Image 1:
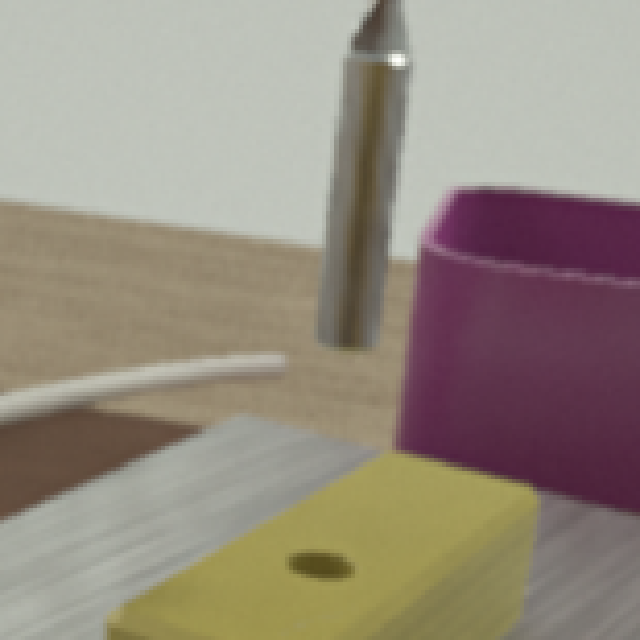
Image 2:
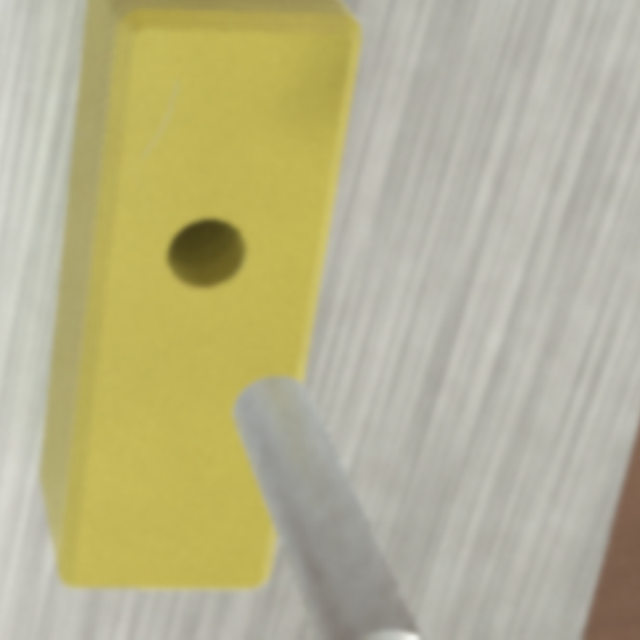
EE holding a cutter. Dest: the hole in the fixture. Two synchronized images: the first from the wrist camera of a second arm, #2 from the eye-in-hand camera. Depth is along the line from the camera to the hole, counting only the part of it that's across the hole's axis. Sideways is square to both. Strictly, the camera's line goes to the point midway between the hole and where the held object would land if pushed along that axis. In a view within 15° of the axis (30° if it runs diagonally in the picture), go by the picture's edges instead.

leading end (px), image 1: (345, 346)
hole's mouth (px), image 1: (321, 564)
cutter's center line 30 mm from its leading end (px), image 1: (374, 94)
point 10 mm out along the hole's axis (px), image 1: (329, 490)
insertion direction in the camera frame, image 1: [-0.09, 0.94, 0.32]
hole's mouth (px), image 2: (206, 254)
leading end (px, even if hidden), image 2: (271, 405)
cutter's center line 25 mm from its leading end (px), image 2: (348, 588)
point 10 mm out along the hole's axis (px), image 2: (227, 302)
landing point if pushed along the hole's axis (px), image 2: (206, 250)
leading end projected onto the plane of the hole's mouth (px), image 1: (320, 566)

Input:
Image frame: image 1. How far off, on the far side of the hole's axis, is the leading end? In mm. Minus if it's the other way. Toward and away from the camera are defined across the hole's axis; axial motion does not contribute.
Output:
-0.5
